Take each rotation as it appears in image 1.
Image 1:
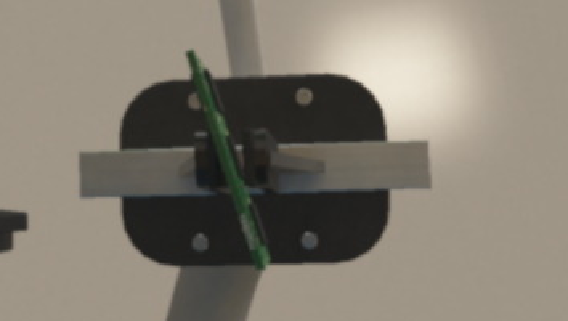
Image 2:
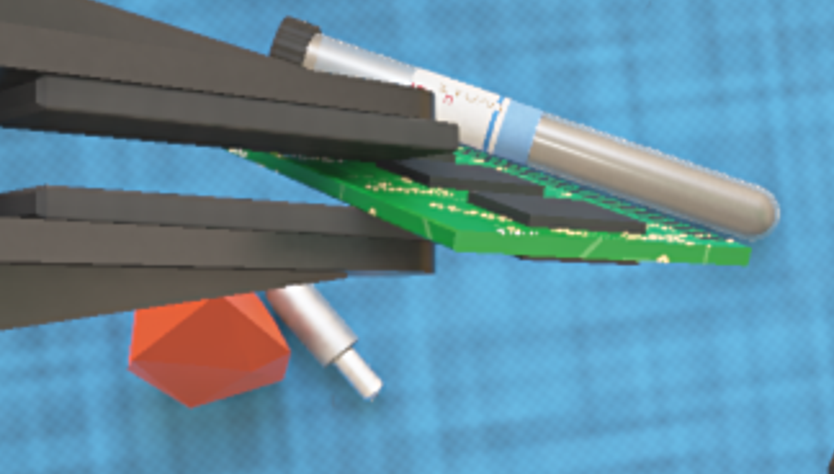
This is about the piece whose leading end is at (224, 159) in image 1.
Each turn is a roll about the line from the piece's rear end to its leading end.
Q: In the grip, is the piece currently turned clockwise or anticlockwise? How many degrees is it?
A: anticlockwise, 16 deg
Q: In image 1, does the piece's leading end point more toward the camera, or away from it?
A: toward
